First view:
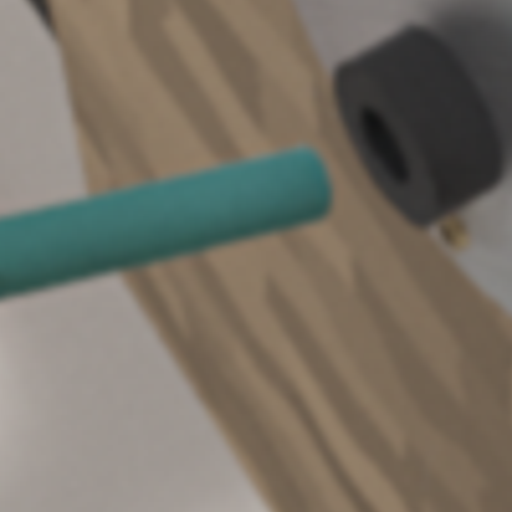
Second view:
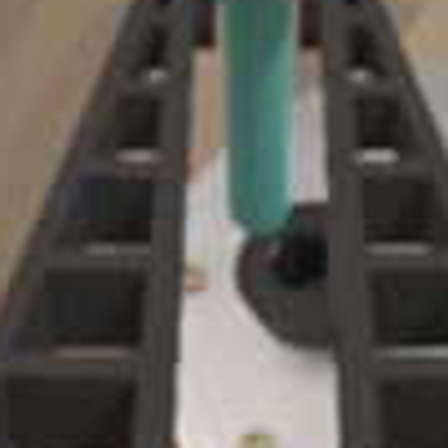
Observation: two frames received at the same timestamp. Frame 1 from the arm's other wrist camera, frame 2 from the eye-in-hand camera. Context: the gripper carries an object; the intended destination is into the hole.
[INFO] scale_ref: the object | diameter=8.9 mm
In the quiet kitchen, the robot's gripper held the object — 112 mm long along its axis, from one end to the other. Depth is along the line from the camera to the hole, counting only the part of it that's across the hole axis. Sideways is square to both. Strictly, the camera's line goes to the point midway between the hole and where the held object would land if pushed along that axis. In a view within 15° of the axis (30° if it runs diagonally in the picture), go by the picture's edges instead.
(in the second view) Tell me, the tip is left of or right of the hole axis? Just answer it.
left
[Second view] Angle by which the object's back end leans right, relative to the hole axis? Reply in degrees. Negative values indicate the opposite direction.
16
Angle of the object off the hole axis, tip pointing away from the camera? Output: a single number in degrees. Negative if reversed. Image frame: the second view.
11
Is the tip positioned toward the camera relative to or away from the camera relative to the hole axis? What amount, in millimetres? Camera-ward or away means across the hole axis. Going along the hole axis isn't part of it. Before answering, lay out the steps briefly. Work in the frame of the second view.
The second view: tip at (257, 208), hole at (299, 260)
The first view: tip at (311, 184), hole at (383, 146)
Let g be the gap along the axis, d the offset away from the second view's camera, and s the offset to the right in the second view
s ≈ -1.1 mm
In the second view it looks 9.8 mm out along the axis: 0.58 g + 0.81 d = 9.8
In the first view it looks 9.2 mm out along the axis: 0.95 g + 0.31 d - 0.06 s = 9.2
Solving: g = 7.4 mm, d = 6.8 mm
Answer: 6.8 mm away
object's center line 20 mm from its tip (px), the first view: (156, 222)
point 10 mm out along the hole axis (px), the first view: (308, 189)
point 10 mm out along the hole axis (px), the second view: (277, 226)
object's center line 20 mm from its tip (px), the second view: (257, 134)
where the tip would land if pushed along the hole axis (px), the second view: (274, 234)
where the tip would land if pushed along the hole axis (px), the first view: (366, 152)
